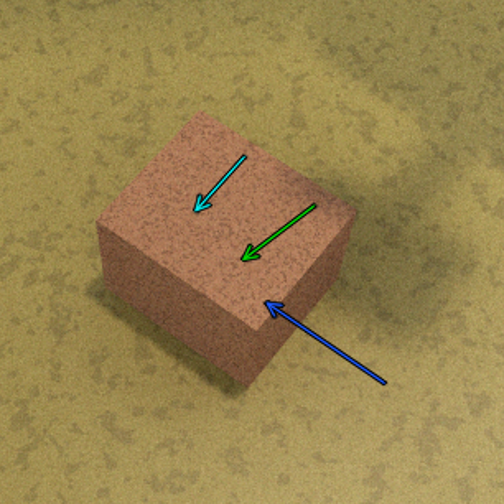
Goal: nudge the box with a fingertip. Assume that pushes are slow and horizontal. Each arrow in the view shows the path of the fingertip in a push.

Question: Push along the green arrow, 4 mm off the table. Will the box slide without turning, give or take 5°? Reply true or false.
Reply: true

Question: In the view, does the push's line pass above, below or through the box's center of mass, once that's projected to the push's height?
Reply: Through it

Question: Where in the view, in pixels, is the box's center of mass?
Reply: [224, 250]

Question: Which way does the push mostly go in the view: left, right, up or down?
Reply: left

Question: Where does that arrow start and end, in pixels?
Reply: From [314, 205] to [243, 259]
